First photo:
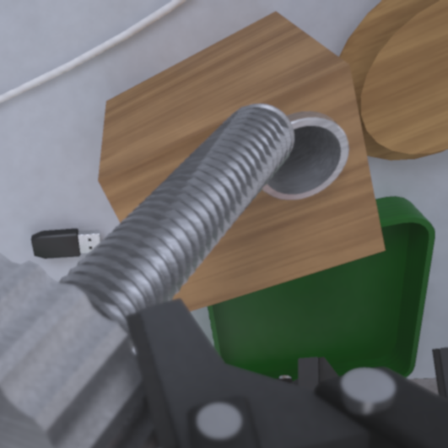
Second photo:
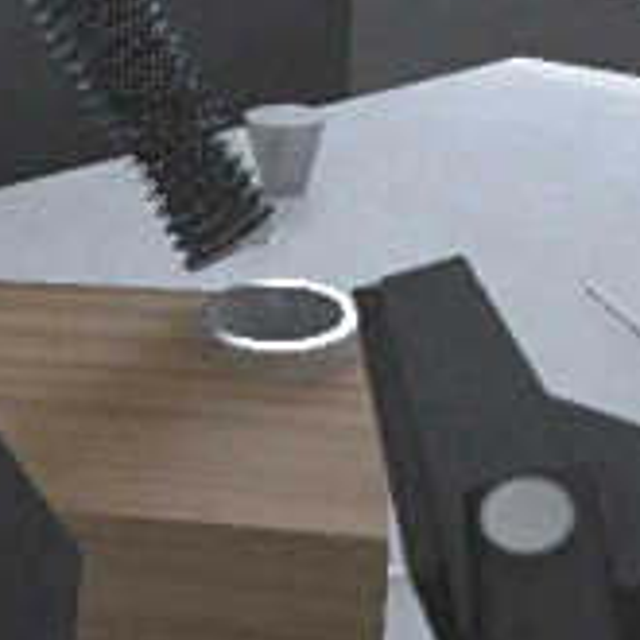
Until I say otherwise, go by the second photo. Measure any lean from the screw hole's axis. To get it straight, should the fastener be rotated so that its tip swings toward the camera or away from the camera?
Away from the camera
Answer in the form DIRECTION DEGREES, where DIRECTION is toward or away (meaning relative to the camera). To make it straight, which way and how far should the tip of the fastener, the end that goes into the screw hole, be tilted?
away 12.8
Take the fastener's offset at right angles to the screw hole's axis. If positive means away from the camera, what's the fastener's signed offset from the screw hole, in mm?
+16.1 mm
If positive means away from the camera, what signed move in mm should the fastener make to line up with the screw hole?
-16.1 mm
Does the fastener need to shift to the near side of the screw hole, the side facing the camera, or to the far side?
near
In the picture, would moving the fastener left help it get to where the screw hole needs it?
No
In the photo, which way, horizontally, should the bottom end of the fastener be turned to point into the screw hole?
Left
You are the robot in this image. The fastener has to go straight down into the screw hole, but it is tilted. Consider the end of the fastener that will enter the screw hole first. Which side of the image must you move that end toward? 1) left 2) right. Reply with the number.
1
